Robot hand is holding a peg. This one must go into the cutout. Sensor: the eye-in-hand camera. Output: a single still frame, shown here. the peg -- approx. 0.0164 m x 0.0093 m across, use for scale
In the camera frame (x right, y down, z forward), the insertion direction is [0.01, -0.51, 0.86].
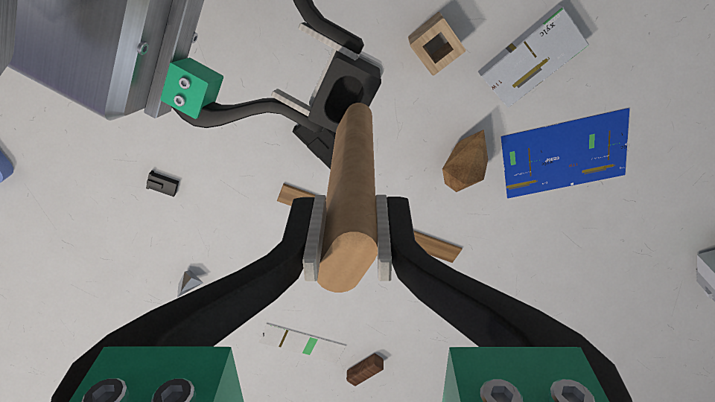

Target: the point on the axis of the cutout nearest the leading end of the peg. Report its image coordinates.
(342, 113)
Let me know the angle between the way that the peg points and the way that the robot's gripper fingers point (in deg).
0 deg
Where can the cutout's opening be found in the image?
(343, 100)
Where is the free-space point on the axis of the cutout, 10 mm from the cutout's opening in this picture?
(342, 109)
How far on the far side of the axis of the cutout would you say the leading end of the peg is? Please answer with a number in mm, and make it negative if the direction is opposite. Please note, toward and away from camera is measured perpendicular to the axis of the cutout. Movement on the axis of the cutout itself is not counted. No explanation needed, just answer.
3.3
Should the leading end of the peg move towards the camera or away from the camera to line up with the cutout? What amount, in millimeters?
towards, 3.3 mm
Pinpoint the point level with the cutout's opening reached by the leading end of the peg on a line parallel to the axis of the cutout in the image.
(354, 110)
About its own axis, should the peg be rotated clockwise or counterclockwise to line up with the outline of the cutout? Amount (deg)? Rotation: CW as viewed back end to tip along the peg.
counterclockwise, 2 deg
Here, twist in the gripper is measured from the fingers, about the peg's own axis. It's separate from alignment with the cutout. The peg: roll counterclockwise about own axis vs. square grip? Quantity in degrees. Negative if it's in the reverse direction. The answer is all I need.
-29
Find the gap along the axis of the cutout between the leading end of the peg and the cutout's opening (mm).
14.8 mm
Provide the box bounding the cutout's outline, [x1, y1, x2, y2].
[324, 76, 363, 123]
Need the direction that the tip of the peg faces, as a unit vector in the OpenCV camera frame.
[0.01, -0.51, 0.86]
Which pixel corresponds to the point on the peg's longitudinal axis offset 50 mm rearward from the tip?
(349, 195)
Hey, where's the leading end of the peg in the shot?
(353, 124)
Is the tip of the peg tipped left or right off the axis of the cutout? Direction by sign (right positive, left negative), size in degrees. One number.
0
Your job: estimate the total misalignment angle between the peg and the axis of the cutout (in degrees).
0 deg
